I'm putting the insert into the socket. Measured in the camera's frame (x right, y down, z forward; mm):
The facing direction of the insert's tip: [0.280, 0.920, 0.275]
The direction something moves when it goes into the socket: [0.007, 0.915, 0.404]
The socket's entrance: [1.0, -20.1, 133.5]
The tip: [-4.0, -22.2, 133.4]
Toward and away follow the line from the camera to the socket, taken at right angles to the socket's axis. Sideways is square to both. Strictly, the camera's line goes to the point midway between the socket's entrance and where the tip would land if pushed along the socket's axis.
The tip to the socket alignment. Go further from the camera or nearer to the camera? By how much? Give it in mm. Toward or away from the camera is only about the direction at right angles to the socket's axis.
0.9 mm nearer
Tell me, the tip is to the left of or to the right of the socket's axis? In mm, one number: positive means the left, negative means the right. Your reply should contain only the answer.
5.0
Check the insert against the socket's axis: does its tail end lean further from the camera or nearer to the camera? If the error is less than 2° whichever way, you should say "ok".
further
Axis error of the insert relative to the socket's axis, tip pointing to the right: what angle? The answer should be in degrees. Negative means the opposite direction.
16
